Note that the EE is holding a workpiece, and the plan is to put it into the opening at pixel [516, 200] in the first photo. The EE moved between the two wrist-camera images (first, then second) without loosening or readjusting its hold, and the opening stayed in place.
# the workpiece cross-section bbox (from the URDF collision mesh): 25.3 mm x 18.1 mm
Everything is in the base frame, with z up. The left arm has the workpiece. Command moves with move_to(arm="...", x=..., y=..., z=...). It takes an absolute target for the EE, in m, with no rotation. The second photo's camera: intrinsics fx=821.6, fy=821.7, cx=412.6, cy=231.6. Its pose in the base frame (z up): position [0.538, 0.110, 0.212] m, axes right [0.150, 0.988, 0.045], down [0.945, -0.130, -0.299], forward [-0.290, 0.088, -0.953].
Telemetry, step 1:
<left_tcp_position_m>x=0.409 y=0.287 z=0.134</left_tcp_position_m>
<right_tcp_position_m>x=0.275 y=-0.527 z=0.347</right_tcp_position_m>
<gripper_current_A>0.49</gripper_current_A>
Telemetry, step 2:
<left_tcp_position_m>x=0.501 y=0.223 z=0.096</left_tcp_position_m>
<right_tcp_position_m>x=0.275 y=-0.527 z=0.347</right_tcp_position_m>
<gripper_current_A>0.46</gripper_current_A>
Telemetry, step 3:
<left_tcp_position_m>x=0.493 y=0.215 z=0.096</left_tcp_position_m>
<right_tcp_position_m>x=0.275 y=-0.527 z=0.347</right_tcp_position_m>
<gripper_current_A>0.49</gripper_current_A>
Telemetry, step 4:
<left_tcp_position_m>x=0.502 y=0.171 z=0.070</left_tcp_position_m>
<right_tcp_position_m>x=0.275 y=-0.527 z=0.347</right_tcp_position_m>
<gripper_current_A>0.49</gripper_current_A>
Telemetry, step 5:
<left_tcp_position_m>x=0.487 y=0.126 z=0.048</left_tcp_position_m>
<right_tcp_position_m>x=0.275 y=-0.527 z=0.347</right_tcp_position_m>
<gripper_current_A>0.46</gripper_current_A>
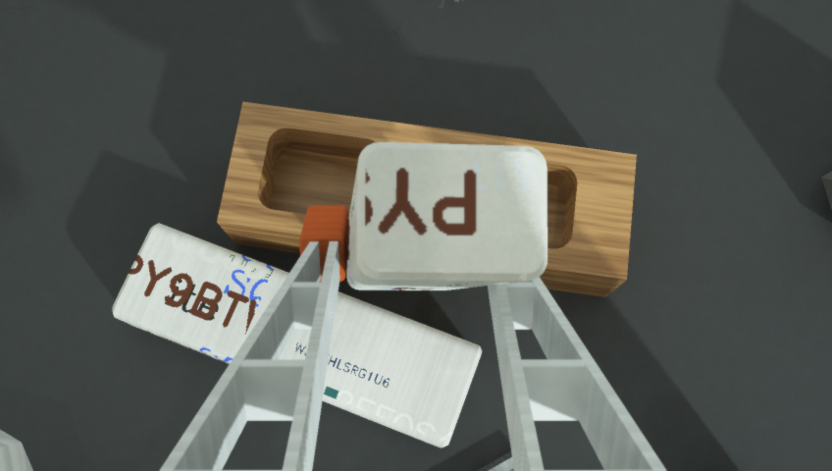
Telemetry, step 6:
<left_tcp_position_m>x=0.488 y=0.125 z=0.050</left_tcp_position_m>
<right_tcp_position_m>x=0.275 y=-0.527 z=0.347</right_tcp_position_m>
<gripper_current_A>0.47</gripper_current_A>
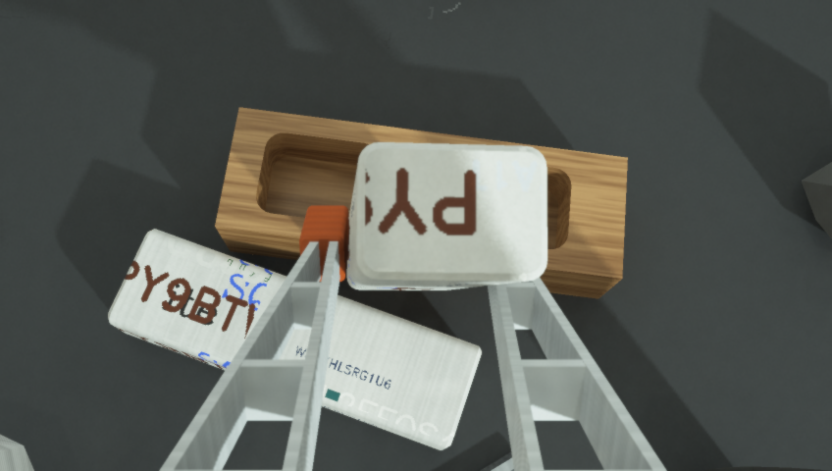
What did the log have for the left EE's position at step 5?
x=0.487 y=0.126 z=0.048
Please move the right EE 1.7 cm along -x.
move_to(arm="right", x=0.258, y=-0.527, z=0.347)
